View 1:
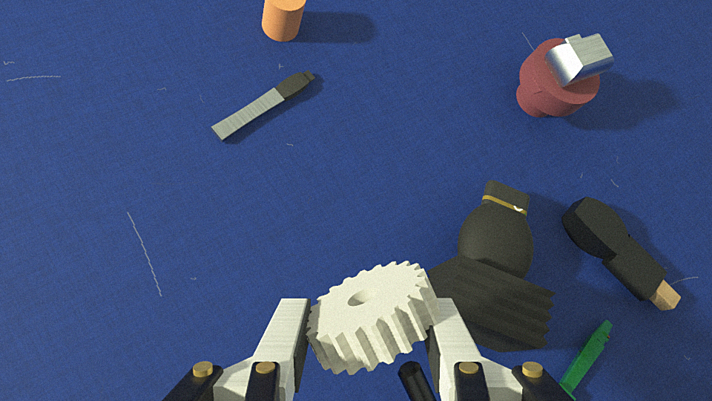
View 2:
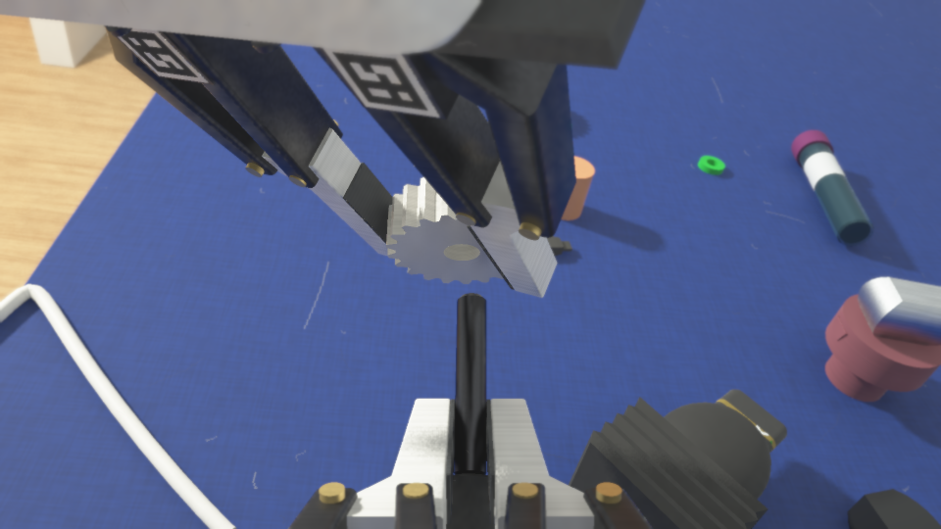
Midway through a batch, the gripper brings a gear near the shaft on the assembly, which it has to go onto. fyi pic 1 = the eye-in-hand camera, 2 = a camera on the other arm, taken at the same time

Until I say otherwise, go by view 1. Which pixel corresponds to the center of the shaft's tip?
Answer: (407, 366)
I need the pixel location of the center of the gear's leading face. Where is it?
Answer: (378, 330)
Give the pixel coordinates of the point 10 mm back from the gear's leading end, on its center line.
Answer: (365, 303)
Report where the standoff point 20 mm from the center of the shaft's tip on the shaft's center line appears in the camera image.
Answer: (382, 313)
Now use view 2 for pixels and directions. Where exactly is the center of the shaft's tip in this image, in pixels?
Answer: (471, 297)
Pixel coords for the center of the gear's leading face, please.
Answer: (461, 252)
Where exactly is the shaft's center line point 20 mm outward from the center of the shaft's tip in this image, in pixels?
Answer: (472, 230)
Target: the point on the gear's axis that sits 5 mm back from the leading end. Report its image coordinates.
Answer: (462, 236)
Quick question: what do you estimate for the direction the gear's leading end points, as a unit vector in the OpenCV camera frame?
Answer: [-0.01, 0.90, -0.44]
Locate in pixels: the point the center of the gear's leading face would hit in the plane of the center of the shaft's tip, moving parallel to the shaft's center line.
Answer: (460, 301)
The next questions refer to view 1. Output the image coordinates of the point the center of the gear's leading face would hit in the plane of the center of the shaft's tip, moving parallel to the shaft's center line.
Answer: (396, 367)
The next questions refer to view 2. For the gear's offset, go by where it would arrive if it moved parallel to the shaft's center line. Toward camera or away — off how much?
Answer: 3 mm away from the camera.
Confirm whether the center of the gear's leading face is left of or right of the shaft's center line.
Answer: left
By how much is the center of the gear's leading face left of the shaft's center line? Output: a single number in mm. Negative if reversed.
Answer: 3
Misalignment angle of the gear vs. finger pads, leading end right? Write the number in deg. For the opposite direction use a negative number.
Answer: 23.7
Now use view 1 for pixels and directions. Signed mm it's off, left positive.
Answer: 3 mm
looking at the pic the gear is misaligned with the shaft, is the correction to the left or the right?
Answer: to the right
